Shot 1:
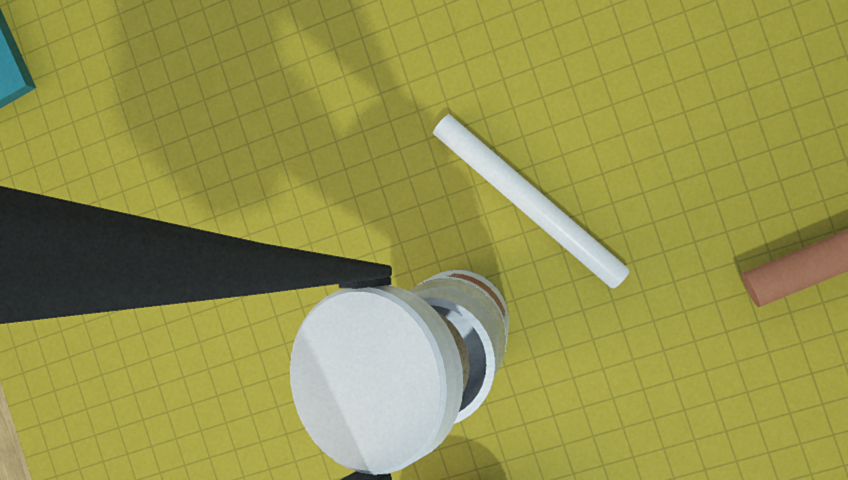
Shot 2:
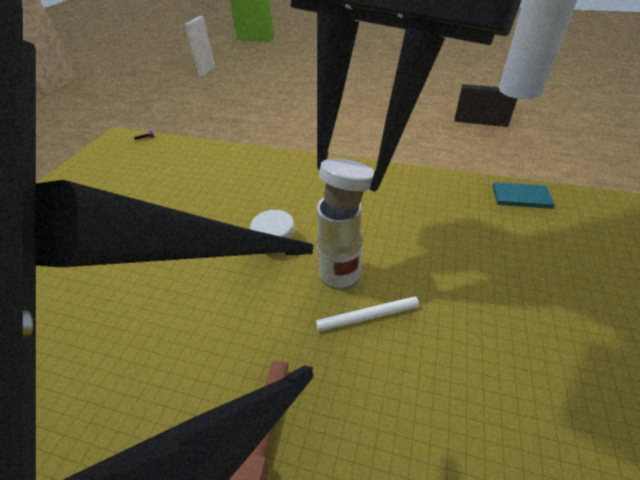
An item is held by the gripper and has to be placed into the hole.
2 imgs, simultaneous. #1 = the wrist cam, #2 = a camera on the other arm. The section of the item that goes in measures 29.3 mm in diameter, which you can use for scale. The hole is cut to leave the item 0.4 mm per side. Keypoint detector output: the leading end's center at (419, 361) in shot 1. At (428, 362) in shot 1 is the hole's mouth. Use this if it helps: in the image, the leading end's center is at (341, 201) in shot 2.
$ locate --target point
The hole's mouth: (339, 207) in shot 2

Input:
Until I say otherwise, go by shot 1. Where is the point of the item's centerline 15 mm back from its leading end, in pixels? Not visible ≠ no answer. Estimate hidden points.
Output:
(388, 371)

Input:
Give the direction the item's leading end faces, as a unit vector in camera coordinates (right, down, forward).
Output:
[0.48, 0.00, 0.88]

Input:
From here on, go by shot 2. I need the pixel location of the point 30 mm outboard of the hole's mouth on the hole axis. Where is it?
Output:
(338, 174)

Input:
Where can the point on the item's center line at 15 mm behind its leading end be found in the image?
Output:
(345, 183)

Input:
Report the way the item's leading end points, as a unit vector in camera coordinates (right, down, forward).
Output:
[-0.18, 0.86, 0.48]

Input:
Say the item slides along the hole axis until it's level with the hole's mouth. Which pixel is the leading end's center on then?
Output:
(341, 206)

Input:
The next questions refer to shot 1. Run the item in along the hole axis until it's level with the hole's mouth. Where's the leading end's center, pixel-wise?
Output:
(422, 357)

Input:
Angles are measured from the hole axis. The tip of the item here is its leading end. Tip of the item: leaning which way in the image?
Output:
Right

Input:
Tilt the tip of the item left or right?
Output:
Left

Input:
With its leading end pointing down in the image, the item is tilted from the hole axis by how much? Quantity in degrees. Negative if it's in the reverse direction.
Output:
+1

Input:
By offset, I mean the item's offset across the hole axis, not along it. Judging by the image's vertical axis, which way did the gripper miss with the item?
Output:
Up

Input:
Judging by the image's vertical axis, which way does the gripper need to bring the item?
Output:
Down

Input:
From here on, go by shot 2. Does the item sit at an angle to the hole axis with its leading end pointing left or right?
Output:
Left

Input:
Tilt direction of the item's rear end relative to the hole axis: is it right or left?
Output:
Right

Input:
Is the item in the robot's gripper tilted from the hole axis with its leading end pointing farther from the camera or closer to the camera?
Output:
Closer

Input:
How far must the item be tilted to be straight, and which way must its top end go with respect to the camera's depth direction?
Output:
16 degrees, top end toward the camera
